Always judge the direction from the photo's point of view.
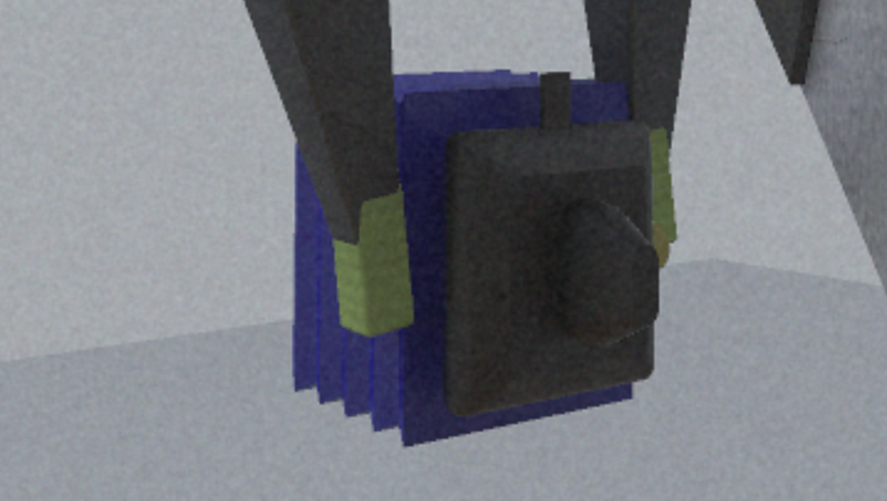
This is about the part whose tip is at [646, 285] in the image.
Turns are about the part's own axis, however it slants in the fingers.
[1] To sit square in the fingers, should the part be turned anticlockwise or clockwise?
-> Anticlockwise
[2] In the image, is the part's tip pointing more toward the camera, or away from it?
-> Toward
